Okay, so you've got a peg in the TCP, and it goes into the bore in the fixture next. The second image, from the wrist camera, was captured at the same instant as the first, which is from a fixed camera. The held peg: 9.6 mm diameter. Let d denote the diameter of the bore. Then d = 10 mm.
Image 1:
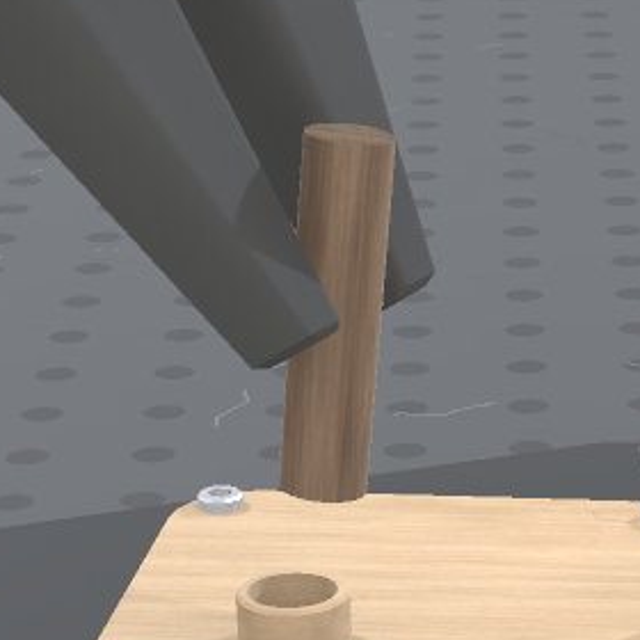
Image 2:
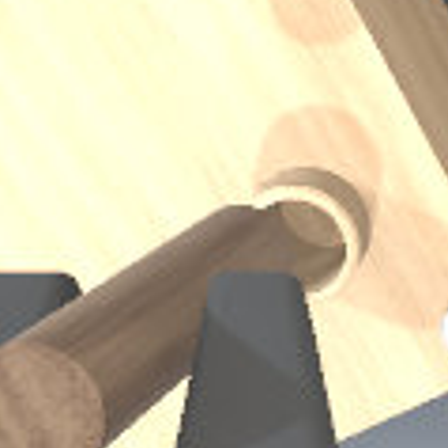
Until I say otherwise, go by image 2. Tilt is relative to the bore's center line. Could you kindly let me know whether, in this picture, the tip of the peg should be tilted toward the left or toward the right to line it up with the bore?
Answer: The tip should be tilted toward the left.

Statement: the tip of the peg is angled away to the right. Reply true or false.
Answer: true

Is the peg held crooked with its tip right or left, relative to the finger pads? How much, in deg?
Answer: 7.4 deg right

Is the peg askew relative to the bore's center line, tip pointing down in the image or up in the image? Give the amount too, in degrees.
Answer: 4.1 deg down

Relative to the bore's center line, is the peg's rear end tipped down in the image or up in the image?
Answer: Up

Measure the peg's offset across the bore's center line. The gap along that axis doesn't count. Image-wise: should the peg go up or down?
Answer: Down

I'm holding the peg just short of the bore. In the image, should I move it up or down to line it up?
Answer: down

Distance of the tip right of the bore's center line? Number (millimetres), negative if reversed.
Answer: -1.9

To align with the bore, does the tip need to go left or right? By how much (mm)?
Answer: 1.9 mm right
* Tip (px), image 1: (322,487)
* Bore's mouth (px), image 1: (292,590)
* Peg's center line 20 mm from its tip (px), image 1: (336,310)
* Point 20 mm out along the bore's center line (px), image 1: (283,419)
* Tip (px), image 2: (243,256)
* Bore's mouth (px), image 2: (295,247)
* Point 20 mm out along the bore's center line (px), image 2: (244,324)
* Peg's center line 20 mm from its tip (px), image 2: (152,324)
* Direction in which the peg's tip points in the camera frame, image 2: [0.13, -0.24, 0.96]
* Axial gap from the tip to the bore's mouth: 12.1 mm
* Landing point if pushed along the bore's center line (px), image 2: (274,215)
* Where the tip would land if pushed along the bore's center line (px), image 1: (327,590)

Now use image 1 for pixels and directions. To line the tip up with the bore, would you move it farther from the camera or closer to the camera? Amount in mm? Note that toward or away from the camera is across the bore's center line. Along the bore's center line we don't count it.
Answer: 0.6 mm farther
